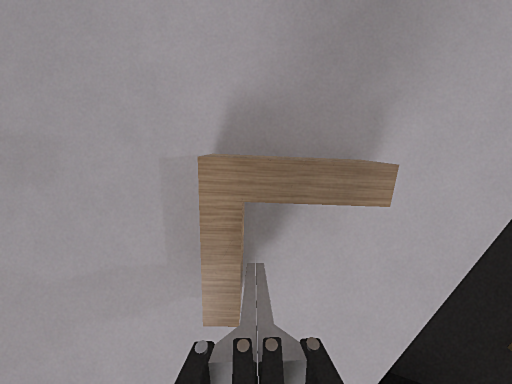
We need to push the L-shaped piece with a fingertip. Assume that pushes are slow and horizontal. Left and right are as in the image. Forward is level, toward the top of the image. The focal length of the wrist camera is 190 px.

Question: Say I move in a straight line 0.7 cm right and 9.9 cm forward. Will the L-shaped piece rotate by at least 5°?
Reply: No

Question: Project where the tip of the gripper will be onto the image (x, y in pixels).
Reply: [270, 110]

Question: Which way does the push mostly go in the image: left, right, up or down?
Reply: up

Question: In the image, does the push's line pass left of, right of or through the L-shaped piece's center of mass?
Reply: Through it

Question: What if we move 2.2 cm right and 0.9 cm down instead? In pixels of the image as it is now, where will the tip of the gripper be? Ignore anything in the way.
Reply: [287, 266]

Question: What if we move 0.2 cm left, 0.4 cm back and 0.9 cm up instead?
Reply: [252, 291]
